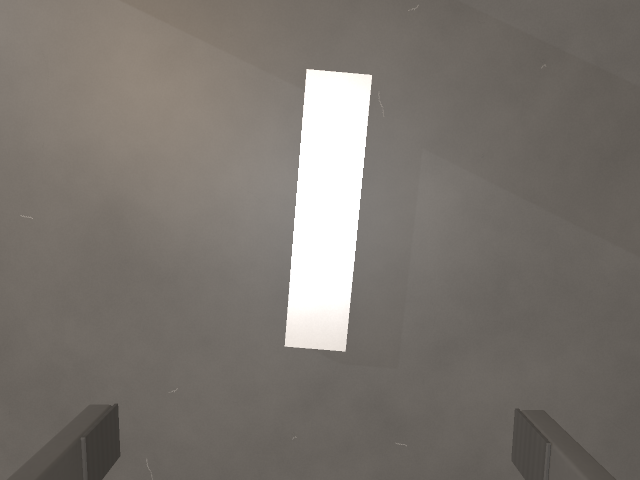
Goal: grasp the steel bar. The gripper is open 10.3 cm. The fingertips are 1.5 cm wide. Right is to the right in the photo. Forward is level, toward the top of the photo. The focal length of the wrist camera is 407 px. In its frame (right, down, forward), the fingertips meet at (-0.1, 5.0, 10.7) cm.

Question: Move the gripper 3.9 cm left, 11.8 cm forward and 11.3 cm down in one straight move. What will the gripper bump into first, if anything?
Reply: The steel bar
